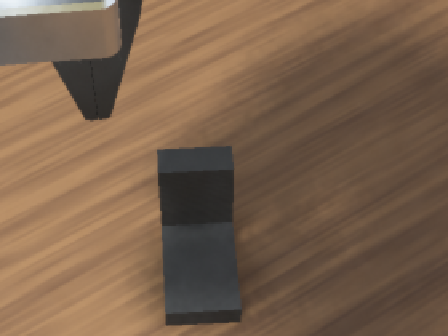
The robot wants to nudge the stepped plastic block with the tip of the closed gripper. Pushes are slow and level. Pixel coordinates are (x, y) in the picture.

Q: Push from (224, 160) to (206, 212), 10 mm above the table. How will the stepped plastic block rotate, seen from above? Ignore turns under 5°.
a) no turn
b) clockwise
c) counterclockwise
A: a
